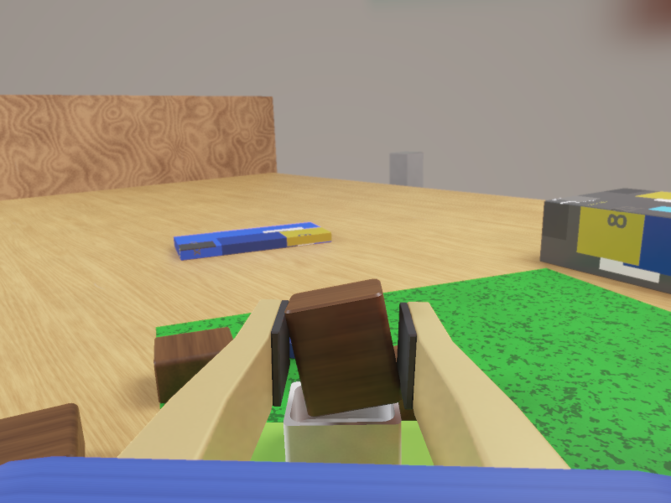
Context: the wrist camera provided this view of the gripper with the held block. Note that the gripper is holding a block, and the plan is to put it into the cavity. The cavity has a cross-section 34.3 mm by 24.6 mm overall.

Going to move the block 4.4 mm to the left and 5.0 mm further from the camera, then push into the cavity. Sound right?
Not yet. Tilt the block's top 10 degrees to the right and 4 degrees nearer to the camera, pivoting on its lower end. Then make that move, and guide it straight in.
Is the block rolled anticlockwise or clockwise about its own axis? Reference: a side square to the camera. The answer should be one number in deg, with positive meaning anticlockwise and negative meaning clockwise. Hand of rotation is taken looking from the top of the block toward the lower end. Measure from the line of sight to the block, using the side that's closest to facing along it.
-5
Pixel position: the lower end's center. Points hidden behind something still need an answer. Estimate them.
(355, 395)
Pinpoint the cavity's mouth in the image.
(342, 401)
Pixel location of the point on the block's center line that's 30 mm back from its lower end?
(337, 310)
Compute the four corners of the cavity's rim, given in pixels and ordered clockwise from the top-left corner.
(295, 384), (389, 382), (396, 421), (288, 422)
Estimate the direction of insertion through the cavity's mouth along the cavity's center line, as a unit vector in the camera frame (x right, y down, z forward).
[0.03, 0.97, 0.25]
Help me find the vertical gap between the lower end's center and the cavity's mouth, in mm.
4.9 mm
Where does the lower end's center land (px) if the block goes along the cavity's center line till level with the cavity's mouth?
(355, 409)
